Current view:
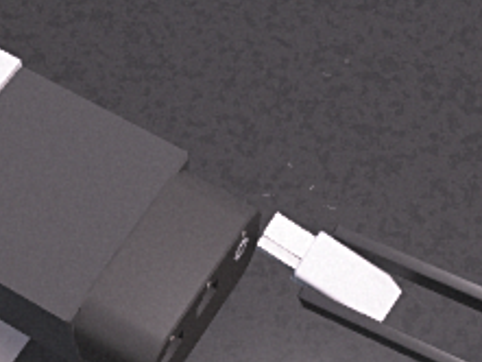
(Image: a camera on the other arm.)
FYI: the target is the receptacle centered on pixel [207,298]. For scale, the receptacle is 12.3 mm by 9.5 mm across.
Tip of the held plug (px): (266, 230)
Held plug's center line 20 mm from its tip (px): (317, 264)

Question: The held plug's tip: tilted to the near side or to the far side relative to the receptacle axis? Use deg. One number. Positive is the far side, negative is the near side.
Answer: -9

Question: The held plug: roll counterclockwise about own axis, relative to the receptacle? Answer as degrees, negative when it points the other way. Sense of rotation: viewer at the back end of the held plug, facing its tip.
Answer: 18

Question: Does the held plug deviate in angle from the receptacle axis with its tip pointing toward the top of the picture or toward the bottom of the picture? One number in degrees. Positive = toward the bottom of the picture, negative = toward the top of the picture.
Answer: -4

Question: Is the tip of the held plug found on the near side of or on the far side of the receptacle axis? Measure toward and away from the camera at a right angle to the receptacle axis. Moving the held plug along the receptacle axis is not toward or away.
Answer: Far side
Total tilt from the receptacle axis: 10 degrees
